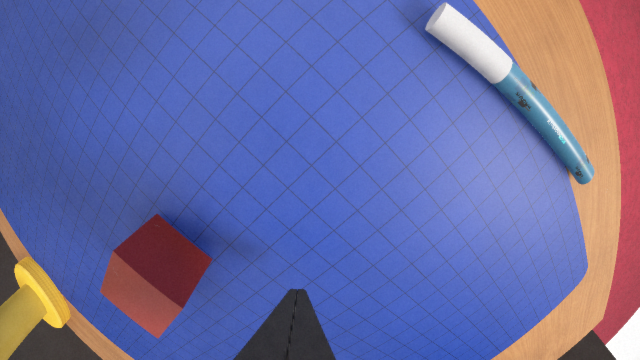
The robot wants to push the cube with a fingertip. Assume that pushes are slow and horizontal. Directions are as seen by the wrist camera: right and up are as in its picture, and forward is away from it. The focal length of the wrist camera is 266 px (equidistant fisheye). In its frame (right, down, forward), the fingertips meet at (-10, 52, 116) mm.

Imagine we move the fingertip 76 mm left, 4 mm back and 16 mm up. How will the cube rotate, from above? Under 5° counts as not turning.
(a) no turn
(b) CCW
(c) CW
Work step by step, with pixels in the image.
The push goes from (298, 292) to (150, 252).
In the image, it goes mostly left.
The center of mass is at (154, 276).
The push's line passes above the center of mass.
Pushing left, above the center of mass, turns it counterclockwise.
Answer: b

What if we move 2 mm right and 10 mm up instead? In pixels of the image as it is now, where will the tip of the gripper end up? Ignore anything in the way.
(302, 273)

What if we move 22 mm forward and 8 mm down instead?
(301, 289)

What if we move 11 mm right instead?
(321, 292)

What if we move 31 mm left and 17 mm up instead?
(231, 256)

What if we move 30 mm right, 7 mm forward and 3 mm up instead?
(359, 280)

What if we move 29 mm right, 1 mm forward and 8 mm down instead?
(360, 305)

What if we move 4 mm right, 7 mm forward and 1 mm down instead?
(307, 288)
